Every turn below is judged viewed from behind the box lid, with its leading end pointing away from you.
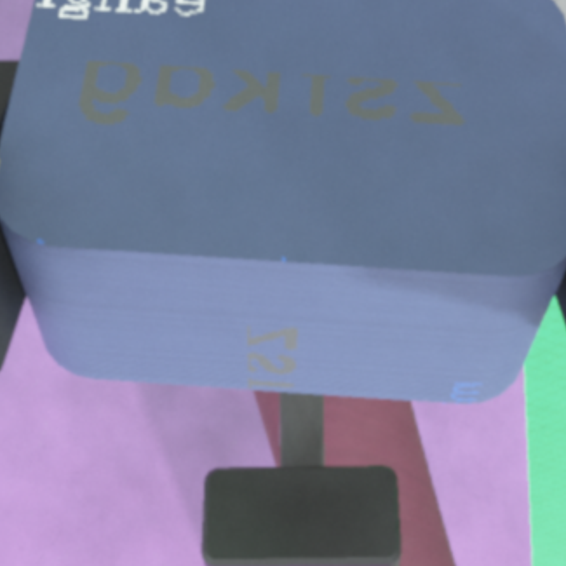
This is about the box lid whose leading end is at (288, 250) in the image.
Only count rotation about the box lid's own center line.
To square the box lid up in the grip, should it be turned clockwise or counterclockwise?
counterclockwise
